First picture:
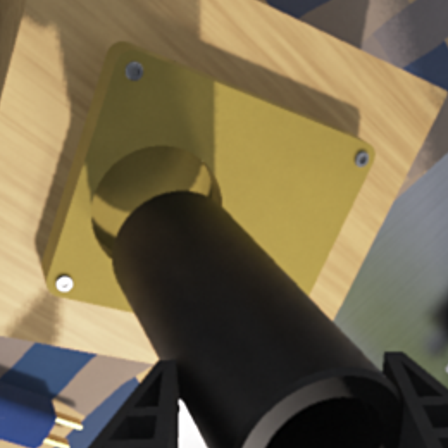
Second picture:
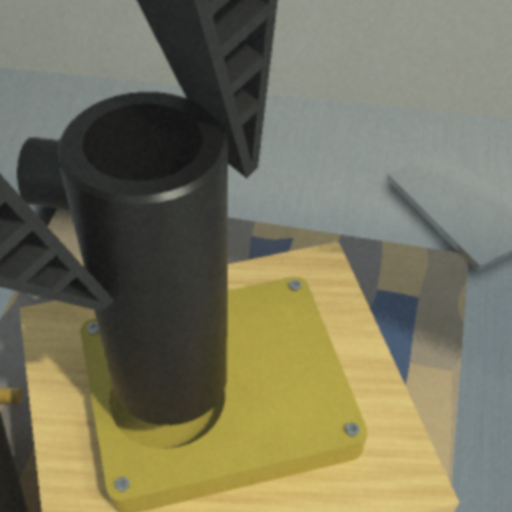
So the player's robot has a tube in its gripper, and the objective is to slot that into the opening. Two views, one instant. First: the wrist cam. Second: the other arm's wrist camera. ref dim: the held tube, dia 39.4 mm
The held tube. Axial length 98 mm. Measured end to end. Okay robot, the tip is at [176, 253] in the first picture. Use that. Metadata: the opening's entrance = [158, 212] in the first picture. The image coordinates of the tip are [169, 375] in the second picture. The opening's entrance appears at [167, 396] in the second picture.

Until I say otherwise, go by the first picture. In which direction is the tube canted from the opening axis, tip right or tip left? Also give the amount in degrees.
Left, 1.8°
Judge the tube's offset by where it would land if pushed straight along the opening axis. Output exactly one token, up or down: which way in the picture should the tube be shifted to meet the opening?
up
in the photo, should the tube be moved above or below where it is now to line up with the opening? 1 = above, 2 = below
1
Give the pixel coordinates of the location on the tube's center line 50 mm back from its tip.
[236, 336]
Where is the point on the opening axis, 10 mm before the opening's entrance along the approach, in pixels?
[166, 224]
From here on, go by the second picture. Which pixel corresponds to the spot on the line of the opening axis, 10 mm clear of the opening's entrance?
[164, 382]
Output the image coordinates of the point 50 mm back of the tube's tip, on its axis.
[158, 278]
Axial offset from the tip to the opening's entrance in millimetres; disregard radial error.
20.6 mm
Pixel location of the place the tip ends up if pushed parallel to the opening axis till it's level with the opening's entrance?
[175, 406]
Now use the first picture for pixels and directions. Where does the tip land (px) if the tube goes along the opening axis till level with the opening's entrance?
[159, 227]
